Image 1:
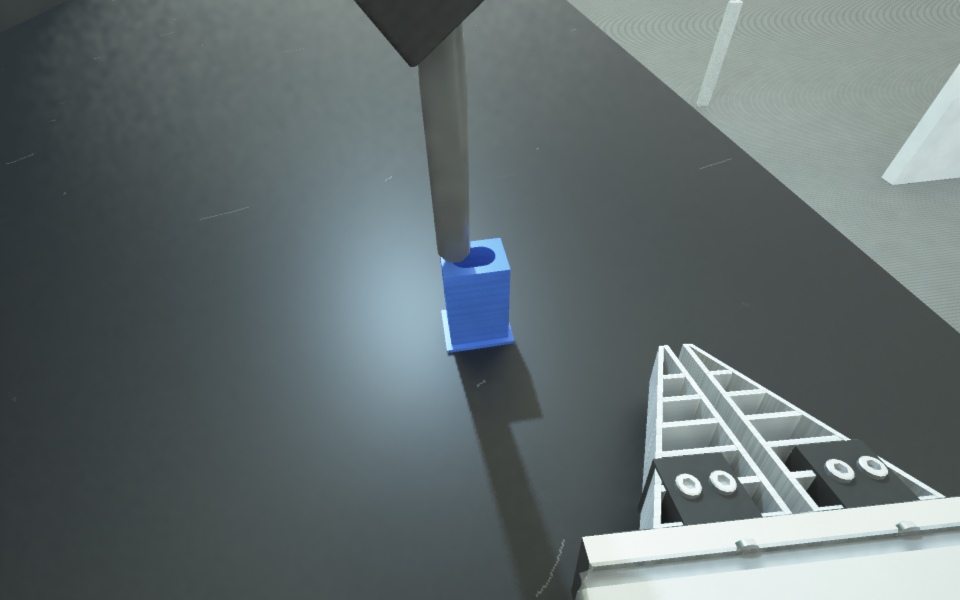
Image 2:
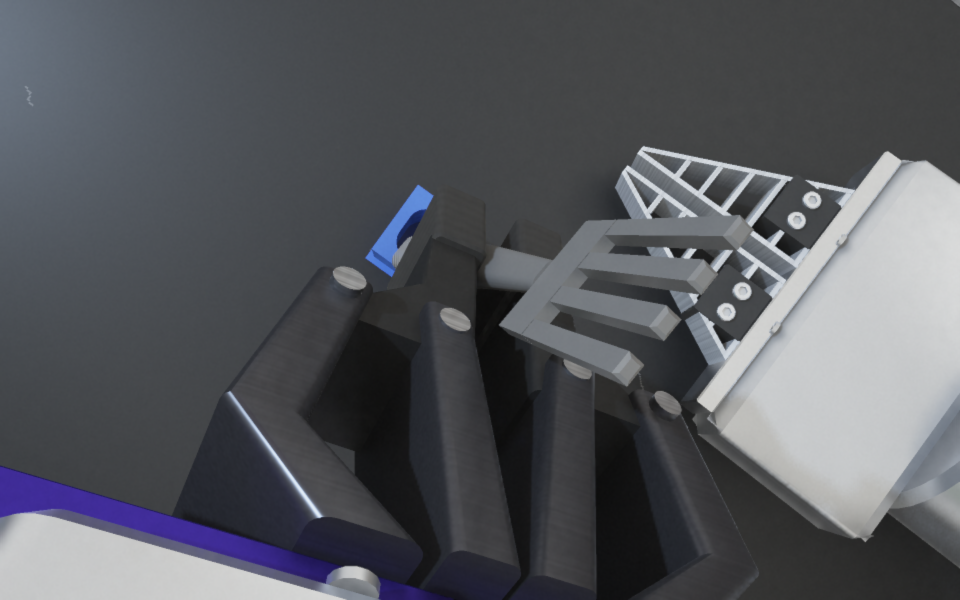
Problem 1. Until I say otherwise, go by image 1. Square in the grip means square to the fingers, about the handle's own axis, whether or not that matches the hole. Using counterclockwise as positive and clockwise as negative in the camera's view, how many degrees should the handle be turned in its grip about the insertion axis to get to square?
+19.0°
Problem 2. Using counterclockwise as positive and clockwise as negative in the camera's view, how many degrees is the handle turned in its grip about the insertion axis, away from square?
-19.0°
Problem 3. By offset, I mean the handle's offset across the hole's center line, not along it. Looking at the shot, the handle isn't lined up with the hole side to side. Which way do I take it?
Right
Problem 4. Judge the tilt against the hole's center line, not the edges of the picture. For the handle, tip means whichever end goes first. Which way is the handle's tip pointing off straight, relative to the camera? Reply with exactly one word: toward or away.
away
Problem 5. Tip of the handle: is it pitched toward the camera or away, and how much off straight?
Away, 9.1°
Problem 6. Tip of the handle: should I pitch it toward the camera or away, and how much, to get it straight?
Toward, 9.1°
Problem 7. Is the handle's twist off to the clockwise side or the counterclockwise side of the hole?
clockwise
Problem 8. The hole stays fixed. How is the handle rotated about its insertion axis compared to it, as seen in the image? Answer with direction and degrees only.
clockwise 5.0 degrees
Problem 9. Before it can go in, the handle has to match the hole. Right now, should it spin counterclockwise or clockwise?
counterclockwise
